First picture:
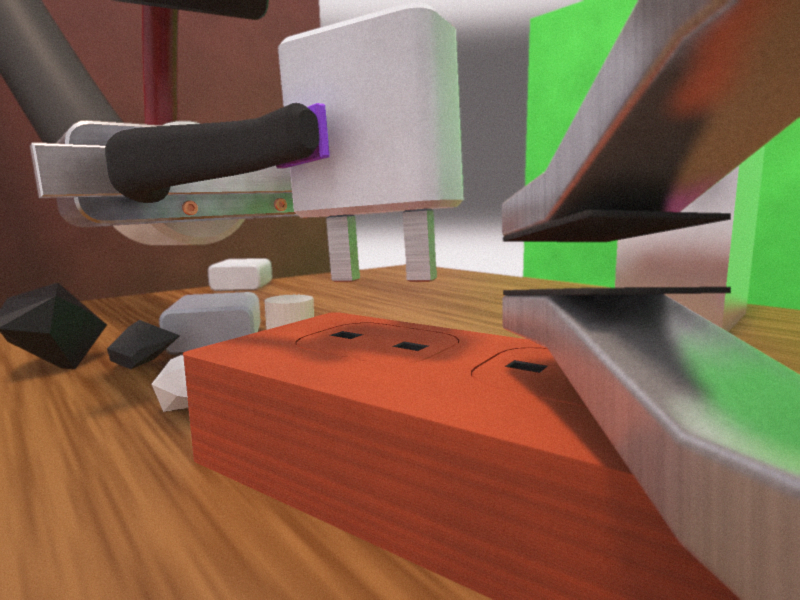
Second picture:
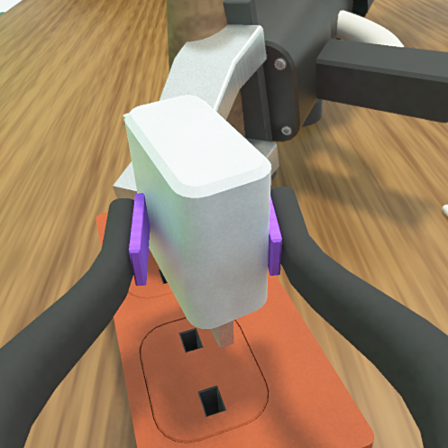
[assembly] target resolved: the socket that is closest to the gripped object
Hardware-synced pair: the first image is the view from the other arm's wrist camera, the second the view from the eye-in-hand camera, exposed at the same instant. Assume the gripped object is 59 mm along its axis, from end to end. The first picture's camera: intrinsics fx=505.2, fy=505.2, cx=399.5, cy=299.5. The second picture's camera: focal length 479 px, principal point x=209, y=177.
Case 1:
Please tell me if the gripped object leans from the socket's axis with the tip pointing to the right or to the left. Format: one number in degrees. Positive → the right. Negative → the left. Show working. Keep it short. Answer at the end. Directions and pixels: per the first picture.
Tip at x=382, y=281
50 mm back along its center line: x=367, y=72
If it were straight, that would be at x=377, y=70
The difference has a component of 10.2 px to the left
At about 4.24 px/mm, that's 10.2 / 4.24 = 2.4 mm
Its rear end leans asin(2.4 / 50) = 3° that way, so its tip points to the right
=> +3
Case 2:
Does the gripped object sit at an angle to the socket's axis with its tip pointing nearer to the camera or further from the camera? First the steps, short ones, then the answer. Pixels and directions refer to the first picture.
If it were straight, the gripped object would be seen about 81° from end-on
It's seen about 83° from end-on
Its rear end leans 83 - 81 = 2° further from the camera, so its tip points nearer to the camera
=> nearer
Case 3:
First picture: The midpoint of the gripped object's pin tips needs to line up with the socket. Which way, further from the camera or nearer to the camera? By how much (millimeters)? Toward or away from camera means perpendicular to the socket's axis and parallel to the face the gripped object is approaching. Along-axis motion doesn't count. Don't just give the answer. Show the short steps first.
The first picture: tip at x=382, y=281, socket at x=377, y=340
The second picture: tip at x=205, y=309, socket at x=200, y=368
Let g be the gap along the axis, d the offset away from the first picture's camera, and s the offset to the right in the first picture
s ≈ 1.8 mm
In the first picture it looks 14.9 mm out along the axis: 0.96 g + 0.26 d = 14.9
In the second picture it looks 15.5 mm out along the axis: 0.59 g - 0.59 d + 0.54 s = 15.5
Solving: g = 17.5 mm, d = -7.2 mm
=> further, 7.2 mm
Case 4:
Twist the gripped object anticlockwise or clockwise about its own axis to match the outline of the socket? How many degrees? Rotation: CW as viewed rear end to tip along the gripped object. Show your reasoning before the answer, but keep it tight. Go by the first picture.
Across its tip, its midline runs from x=336, y=281 to x=434, y=280
Matched to the socket, that would run from x=340, y=280 to x=430, y=282
So it's rolled about 8° anticlockwise
=> clockwise, 8°
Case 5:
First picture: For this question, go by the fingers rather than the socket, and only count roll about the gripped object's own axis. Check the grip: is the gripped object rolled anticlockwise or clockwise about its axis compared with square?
anticlockwise
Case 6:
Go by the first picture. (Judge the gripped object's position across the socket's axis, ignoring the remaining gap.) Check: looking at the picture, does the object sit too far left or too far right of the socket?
Too far right
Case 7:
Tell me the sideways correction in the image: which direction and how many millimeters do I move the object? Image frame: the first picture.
Left, 1.8 mm
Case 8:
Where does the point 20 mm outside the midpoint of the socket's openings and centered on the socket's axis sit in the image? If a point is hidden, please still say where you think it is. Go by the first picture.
x=375, y=267
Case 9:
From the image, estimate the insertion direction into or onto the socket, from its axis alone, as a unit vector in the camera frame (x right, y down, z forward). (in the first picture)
[0.02, 0.98, 0.19]
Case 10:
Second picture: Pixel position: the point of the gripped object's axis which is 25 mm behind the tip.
x=200, y=246
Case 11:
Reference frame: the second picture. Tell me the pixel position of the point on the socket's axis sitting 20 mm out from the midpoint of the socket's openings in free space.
x=194, y=322
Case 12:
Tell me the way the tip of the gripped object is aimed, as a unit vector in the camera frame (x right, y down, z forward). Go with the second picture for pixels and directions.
[0.05, 0.82, 0.58]
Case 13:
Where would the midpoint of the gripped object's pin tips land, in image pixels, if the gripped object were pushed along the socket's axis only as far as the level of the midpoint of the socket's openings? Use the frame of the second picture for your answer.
x=209, y=348
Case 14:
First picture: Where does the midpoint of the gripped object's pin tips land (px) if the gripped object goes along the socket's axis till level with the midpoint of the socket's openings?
x=384, y=347
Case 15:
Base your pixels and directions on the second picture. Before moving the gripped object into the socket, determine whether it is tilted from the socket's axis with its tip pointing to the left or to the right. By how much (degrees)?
left, 1°
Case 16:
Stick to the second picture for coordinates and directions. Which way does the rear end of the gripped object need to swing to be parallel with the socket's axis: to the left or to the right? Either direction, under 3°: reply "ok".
ok
